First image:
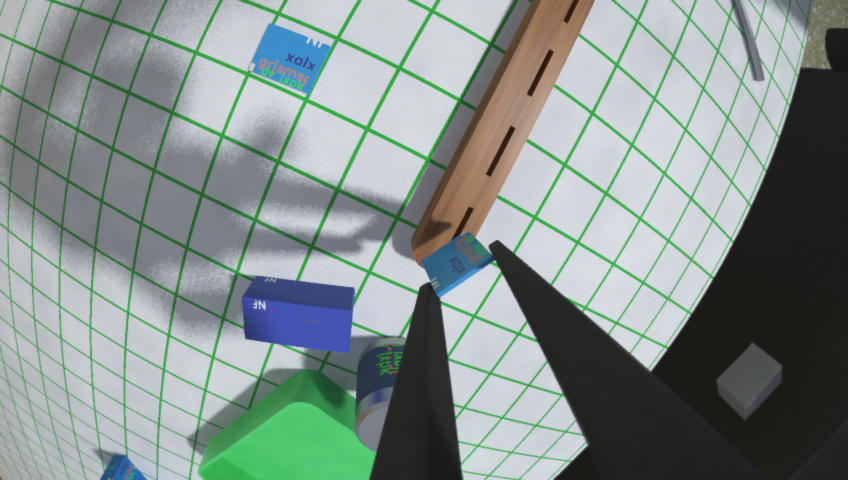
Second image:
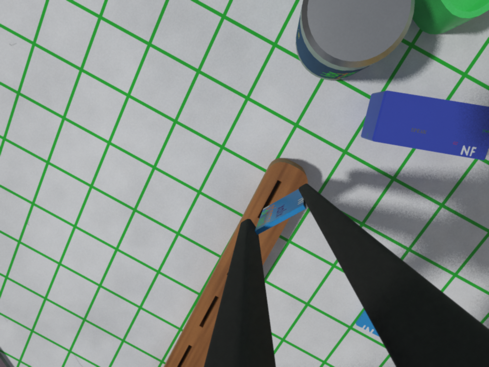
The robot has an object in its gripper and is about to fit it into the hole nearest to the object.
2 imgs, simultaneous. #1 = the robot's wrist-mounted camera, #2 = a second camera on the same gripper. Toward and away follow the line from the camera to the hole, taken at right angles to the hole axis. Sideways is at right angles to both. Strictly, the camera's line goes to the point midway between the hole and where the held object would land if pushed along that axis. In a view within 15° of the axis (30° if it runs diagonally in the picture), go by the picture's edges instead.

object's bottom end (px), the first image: (445, 246)
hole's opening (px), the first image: (458, 231)
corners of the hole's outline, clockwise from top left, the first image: (468, 206), (473, 208), (448, 255), (444, 253)
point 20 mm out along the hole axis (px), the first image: (468, 246)
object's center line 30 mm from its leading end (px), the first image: (464, 275)
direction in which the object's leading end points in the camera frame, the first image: [-0.18, -0.32, 0.93]
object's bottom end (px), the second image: (284, 199)
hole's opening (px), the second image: (269, 200)
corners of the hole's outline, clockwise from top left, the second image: (277, 180), (281, 182), (261, 219), (257, 217)
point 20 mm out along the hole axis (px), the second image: (268, 211)
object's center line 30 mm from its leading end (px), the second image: (280, 218)
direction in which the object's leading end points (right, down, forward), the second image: [0.18, -0.23, 0.96]
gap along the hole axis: 9.8 mm
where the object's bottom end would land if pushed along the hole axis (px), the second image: (283, 194)
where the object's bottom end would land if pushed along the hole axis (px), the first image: (441, 239)
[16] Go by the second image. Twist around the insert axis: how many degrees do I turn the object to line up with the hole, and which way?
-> 31°, counterclockwise
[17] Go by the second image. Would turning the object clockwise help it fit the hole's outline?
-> No.
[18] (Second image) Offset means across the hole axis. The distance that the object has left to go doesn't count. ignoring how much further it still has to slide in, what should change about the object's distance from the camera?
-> make it farther
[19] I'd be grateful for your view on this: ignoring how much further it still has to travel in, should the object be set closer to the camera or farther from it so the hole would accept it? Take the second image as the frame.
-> farther
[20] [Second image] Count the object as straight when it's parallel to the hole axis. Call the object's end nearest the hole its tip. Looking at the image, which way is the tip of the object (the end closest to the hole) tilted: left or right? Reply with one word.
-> right
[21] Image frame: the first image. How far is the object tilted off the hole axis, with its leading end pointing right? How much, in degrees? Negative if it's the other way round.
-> -4
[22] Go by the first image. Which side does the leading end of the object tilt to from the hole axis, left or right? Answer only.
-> left
